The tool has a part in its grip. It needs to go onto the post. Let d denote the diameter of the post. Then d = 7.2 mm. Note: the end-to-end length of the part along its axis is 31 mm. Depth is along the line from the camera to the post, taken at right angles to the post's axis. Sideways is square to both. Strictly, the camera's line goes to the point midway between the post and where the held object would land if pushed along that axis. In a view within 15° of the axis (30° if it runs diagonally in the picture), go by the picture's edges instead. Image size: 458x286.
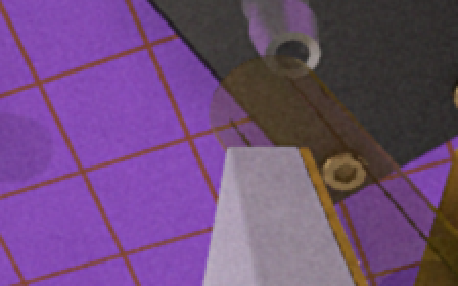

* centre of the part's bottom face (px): (264, 104)
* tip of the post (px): (291, 55)
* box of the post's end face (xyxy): [264, 31, 319, 78]
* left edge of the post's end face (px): (265, 62)
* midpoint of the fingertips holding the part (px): (361, 224)
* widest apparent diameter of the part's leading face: 117 px
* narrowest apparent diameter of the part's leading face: 94 px
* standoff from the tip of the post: 4.9 mm
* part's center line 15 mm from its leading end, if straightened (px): (287, 192)
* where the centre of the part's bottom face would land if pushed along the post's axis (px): (257, 80)
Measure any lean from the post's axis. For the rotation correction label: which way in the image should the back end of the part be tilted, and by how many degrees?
Left, 14°
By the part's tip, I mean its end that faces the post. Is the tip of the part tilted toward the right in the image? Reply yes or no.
no
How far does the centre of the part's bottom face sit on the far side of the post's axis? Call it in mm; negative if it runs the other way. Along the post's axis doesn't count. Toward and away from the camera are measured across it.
2.0
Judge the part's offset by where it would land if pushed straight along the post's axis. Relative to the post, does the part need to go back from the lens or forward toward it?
Forward toward the lens, 2.0 mm.
